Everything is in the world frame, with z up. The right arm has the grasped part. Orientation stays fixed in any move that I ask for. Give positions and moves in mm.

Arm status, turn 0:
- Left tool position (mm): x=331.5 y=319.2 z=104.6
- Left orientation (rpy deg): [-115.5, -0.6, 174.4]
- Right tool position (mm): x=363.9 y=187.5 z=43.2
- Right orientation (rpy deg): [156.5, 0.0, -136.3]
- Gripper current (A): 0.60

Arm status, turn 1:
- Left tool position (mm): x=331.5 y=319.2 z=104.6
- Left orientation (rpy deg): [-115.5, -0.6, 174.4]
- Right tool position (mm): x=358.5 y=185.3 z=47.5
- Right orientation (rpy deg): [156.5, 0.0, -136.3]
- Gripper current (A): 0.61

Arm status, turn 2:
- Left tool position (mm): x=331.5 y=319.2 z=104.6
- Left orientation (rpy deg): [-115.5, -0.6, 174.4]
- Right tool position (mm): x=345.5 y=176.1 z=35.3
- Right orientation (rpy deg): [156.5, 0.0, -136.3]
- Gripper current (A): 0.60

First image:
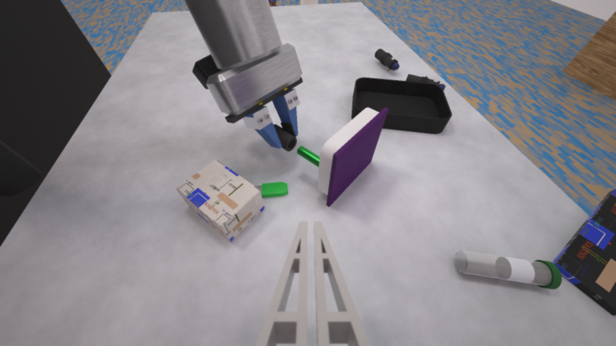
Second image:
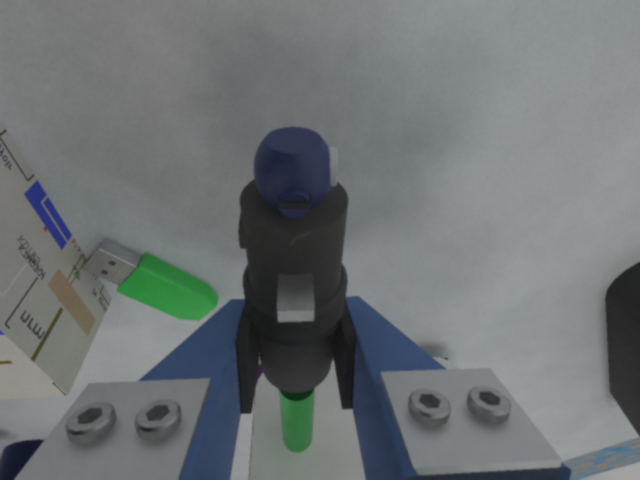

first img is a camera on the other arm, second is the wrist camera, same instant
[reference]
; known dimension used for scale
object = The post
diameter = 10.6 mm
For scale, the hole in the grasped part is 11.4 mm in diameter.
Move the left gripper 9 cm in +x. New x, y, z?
x=421.5 y=319.2 z=104.6
